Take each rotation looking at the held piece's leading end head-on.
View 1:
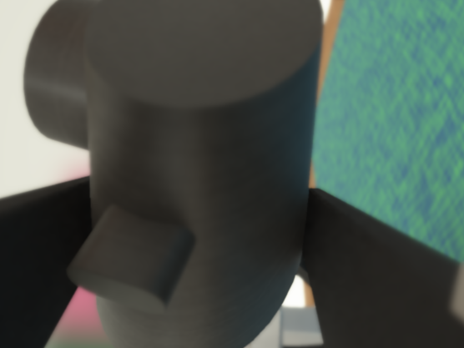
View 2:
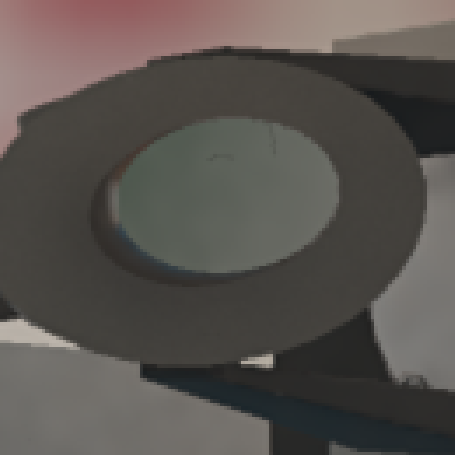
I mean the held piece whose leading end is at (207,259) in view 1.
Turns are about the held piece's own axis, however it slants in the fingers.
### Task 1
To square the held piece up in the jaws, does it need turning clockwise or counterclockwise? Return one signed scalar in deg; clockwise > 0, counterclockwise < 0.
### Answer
16
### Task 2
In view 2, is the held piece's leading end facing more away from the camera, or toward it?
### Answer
Toward
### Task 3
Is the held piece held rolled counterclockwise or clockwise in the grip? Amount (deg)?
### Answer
Counterclockwise, 16°
